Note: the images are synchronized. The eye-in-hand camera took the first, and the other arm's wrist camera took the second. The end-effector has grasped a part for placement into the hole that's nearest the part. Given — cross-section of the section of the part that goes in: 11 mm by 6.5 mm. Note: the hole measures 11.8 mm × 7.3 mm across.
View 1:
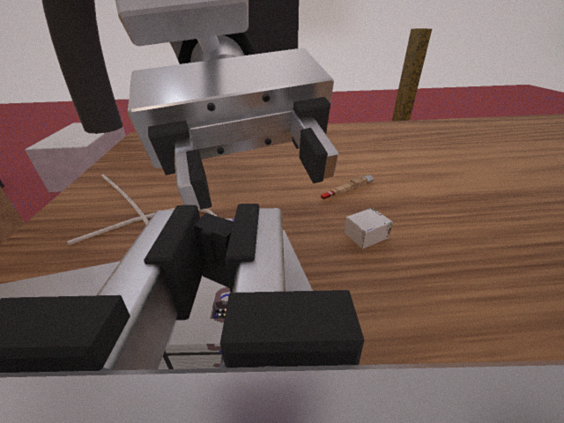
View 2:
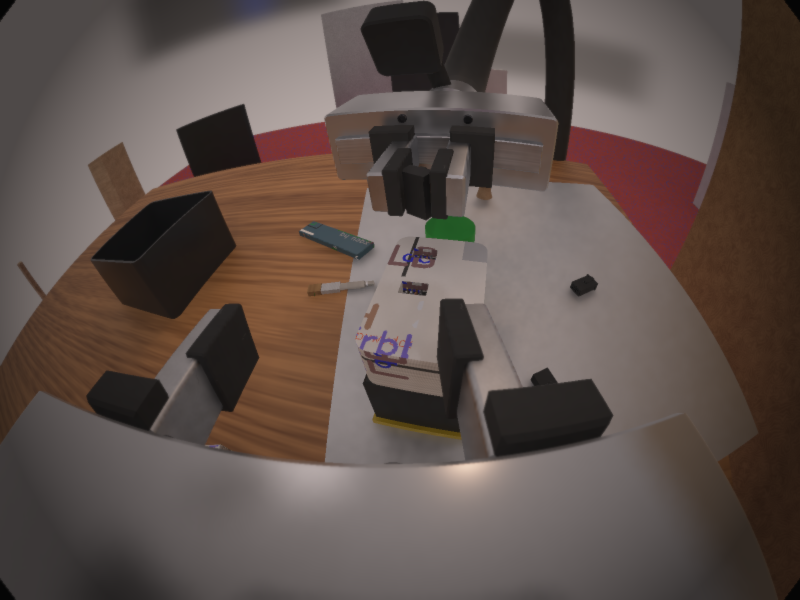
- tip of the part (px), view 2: (421, 214)
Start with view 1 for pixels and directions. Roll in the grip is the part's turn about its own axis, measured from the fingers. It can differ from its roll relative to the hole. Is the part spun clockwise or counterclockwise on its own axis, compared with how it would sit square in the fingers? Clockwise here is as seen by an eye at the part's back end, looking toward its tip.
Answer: clockwise
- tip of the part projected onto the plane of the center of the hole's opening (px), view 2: (423, 250)
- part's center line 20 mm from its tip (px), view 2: (416, 172)
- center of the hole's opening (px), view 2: (424, 253)
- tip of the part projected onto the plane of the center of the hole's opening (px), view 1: (229, 314)
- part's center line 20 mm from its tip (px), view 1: (216, 226)
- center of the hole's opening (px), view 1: (227, 309)
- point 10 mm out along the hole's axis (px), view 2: (423, 236)
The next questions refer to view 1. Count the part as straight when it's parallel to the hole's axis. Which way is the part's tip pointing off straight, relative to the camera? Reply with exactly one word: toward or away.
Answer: toward
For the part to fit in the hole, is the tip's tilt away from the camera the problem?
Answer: No
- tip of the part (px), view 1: (222, 276)
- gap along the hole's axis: 20.2 mm
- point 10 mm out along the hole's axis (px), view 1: (224, 292)
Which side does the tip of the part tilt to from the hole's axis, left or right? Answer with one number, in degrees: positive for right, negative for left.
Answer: -2
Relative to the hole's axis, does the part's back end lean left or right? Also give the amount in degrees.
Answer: right, 2°
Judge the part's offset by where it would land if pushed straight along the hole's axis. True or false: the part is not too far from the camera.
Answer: True
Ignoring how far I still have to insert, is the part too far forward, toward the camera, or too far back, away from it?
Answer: It's too far forward.
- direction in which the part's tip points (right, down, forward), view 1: [-0.01, 0.86, 0.51]
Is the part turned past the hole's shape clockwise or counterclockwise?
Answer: clockwise
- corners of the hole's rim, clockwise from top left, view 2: (414, 247), (438, 250), (435, 259), (410, 257)
